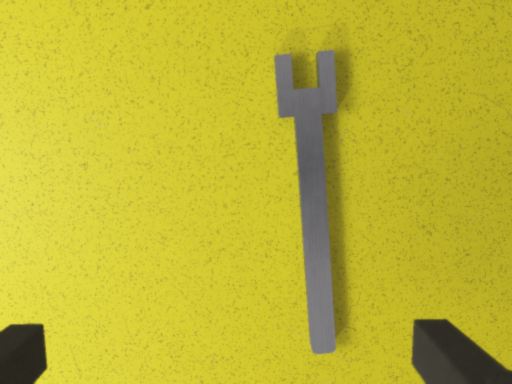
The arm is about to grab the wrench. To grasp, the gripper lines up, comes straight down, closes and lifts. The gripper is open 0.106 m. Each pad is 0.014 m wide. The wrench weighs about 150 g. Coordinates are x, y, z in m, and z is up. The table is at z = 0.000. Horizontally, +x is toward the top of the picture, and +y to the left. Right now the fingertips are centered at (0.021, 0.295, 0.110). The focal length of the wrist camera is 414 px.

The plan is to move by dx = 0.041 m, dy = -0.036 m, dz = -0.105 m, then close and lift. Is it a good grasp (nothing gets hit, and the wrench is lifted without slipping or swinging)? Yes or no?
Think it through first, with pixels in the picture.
Open fingertips: (208, 171) and (409, 170)
Their height above the table: 0.004 m
Way in: clear.
The fingers overlap it by 0.003 m from their tips.
Width at the pads: 0.013 m
Once gripped, the pads press on it head-on.
Weight: about 150 g
Center of mass: (312, 195), 0.013 m horizontally from the middle of where it's gripped
The pads can hold that.
Answer: Yes

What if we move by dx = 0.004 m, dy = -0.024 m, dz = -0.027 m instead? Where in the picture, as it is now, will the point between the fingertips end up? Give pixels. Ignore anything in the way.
(302, 294)

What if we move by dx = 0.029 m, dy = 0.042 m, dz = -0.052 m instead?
(130, 210)
